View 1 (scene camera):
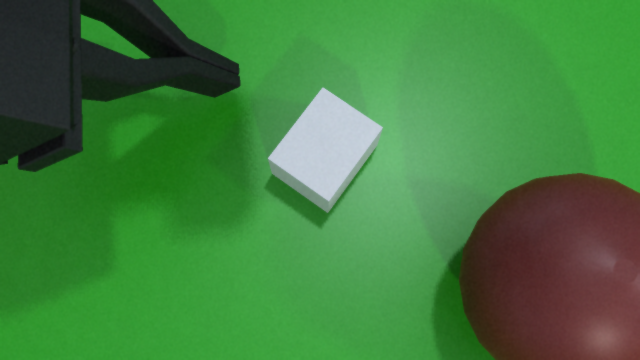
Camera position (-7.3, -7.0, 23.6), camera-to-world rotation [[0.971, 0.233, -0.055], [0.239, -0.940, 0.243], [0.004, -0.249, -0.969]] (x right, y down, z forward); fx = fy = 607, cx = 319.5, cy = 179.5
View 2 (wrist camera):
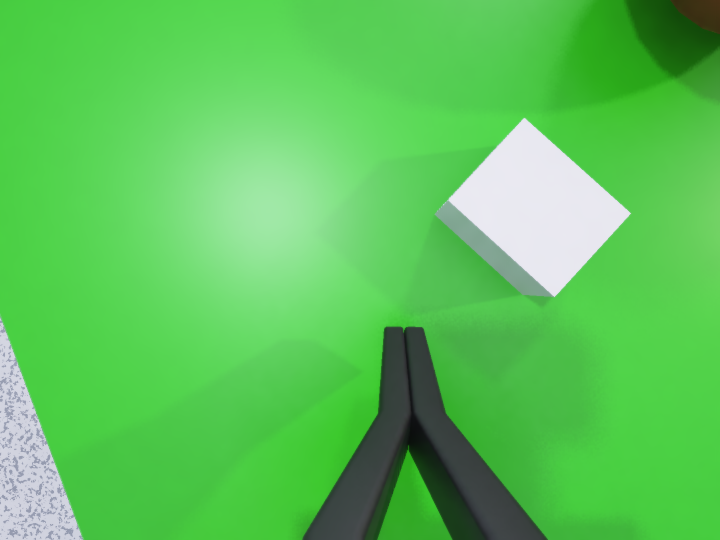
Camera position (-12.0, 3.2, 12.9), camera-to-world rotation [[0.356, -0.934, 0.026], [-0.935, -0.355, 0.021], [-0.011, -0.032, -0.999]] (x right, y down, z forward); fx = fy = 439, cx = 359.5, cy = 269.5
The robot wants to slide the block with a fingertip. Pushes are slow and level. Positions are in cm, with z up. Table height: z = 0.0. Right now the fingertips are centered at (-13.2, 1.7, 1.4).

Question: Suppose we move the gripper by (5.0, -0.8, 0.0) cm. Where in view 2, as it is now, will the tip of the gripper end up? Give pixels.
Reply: (497, 178)

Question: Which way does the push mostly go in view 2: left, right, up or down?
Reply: up

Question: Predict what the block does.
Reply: It slides, and turns clockwise by about 45° (seen from above).
